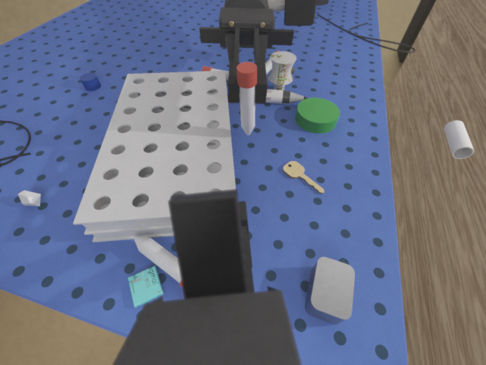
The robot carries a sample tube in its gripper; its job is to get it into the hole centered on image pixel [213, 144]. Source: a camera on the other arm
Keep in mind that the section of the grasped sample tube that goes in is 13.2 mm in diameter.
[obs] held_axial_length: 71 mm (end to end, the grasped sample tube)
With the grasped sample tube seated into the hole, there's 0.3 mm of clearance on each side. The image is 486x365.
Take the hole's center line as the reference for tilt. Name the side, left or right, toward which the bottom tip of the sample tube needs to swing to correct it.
left
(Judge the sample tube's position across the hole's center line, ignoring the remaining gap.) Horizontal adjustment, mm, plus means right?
-35 mm
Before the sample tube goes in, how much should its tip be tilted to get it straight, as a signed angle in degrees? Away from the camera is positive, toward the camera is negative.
-3.0°
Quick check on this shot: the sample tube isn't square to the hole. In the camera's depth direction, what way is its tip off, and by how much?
Away from the camera, 3.0°
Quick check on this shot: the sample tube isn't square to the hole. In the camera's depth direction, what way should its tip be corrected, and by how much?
Toward the camera, 3.0°
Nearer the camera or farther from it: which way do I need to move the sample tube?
Nearer the camera.
